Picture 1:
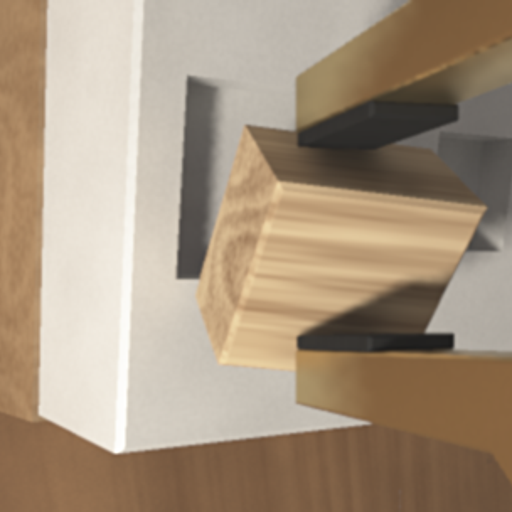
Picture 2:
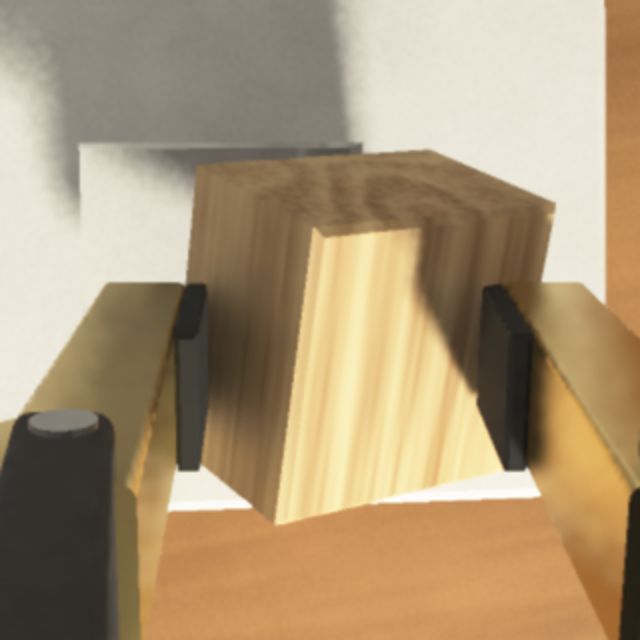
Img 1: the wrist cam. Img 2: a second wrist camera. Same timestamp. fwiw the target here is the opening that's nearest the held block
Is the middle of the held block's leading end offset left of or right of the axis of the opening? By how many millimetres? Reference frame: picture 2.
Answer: Right, 6.6 mm
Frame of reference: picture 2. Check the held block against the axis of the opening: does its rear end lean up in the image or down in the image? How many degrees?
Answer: Down, 19°
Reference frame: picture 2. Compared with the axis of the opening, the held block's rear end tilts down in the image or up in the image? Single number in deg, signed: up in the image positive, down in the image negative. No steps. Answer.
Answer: -19
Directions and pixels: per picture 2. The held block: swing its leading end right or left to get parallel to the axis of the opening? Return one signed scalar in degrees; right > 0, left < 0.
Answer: +27
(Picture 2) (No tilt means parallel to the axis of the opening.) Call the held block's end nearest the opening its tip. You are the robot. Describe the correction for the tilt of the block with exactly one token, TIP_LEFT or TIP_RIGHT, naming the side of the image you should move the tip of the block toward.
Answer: TIP_RIGHT
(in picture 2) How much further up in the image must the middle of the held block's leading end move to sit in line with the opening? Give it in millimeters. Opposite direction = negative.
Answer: +0.3
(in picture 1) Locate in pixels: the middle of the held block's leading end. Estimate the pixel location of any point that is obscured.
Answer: (305, 223)
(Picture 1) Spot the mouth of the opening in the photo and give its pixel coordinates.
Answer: (259, 183)
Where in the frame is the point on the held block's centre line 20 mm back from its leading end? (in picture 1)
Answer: (343, 286)
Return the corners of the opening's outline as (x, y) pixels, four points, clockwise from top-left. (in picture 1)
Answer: (186, 75), (338, 92), (322, 277), (175, 279)
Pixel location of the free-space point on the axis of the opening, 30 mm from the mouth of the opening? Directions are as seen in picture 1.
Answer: (390, 180)
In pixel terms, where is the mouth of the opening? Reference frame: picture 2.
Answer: (225, 285)
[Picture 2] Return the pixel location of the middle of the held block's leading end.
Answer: (297, 289)
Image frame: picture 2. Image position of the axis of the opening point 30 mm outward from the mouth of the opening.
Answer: (257, 288)
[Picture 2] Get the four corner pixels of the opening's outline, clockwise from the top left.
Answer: (79, 143), (362, 142), (366, 421), (86, 430)
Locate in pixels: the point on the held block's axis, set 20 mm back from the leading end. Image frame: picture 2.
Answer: (412, 357)
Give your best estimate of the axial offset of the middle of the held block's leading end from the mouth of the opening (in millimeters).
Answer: 13.2 mm
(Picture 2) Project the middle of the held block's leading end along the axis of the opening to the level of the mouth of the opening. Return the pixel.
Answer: (280, 287)
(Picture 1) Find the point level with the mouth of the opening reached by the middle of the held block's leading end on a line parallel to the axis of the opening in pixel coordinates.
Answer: (254, 221)
